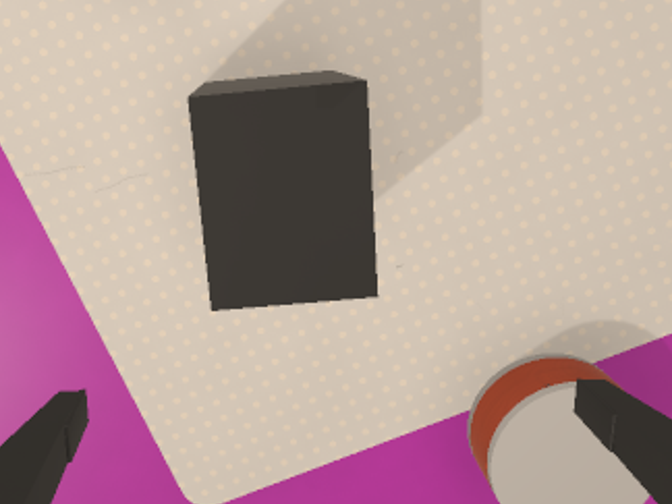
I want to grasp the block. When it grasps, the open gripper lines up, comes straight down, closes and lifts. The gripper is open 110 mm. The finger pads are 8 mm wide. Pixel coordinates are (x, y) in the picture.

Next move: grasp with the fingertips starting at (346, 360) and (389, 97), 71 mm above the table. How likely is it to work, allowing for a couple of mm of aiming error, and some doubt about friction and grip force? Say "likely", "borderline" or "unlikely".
unlikely
